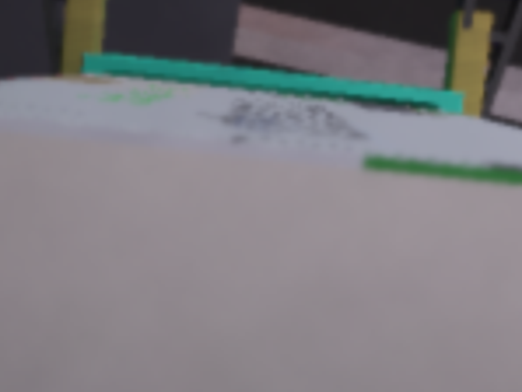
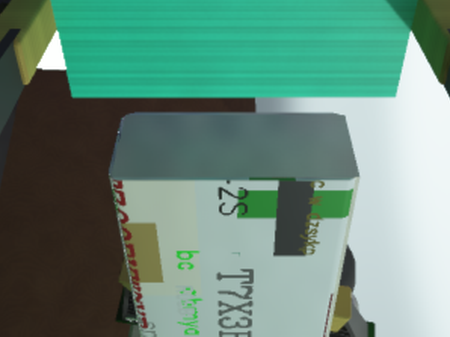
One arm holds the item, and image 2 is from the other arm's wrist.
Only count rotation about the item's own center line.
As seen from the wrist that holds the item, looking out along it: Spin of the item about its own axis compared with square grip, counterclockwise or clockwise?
clockwise

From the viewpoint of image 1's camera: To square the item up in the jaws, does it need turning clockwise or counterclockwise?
counterclockwise
